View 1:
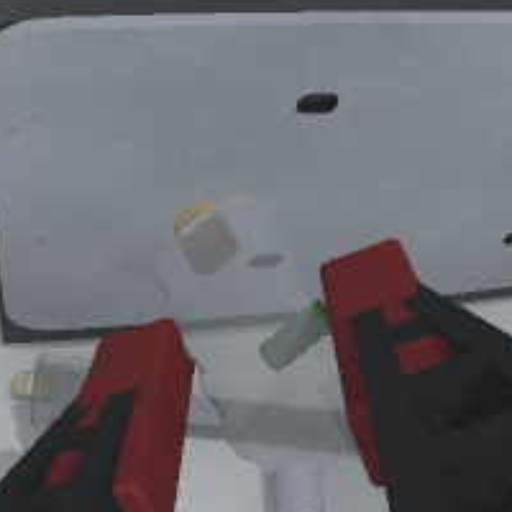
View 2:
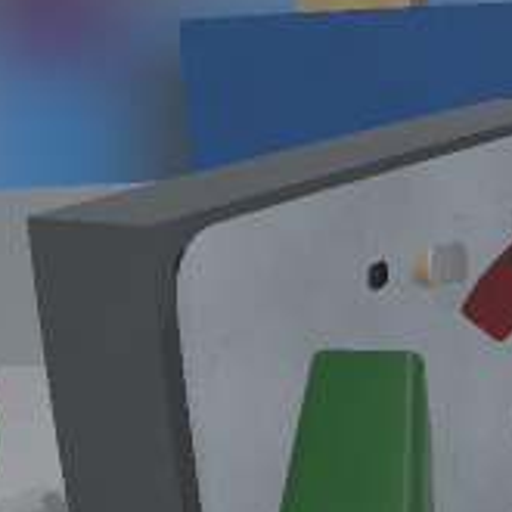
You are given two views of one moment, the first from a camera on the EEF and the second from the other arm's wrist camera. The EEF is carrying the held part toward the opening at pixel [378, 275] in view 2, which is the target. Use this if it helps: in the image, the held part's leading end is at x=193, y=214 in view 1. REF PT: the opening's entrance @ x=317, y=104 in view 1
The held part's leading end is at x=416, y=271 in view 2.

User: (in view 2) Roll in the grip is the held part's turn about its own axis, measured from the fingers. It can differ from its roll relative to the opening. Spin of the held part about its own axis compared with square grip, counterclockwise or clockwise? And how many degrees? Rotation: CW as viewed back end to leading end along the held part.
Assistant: 18 degrees counterclockwise

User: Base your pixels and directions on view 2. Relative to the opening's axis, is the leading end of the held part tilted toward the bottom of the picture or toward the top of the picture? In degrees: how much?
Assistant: 16 degrees down

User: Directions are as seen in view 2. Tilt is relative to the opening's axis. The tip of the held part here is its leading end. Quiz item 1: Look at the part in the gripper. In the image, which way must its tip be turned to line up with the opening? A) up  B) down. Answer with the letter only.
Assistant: A

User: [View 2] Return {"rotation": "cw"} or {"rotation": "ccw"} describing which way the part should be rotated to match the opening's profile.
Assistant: {"rotation": "cw"}

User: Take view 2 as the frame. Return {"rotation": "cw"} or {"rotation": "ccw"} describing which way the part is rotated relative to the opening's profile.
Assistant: {"rotation": "ccw"}

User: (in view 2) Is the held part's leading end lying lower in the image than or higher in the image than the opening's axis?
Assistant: Higher

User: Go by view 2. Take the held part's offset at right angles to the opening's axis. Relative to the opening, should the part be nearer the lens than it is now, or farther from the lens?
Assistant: Farther

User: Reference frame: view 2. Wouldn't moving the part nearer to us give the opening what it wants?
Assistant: No

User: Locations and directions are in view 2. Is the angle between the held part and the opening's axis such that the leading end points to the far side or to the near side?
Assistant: Near side

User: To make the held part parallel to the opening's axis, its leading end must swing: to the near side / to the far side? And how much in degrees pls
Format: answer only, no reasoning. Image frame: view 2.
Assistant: 6 degrees to the far side
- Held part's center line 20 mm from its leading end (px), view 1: x=253, y=331
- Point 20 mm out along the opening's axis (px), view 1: x=348, y=213
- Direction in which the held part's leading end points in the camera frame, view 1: [-0.38, -0.59, 0.71]
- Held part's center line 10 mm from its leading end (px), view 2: x=474, y=258
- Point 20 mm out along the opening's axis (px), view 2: x=473, y=284
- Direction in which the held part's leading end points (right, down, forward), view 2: [-0.93, 0.20, 0.31]
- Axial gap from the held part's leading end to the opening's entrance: 23.7 mm
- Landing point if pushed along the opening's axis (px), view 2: x=296, y=260
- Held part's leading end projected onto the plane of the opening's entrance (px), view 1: x=170, y=73
